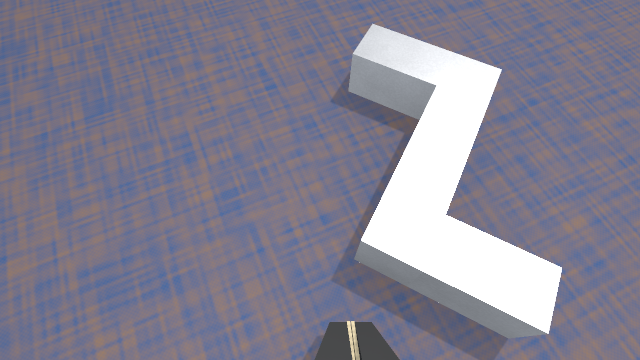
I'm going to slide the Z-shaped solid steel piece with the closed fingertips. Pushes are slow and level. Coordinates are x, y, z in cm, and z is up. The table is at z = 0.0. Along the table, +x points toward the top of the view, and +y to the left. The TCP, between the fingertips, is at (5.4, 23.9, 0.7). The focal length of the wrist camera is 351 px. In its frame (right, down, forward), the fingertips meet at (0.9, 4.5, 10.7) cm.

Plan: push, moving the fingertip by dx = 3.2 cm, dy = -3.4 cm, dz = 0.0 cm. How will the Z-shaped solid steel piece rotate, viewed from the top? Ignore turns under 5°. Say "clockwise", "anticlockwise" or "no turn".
anticlockwise

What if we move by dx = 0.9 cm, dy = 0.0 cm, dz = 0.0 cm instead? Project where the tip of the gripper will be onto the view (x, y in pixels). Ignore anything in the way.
(349, 297)

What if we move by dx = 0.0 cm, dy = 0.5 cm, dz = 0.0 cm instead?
(335, 328)

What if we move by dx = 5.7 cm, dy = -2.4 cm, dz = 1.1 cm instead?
(415, 150)
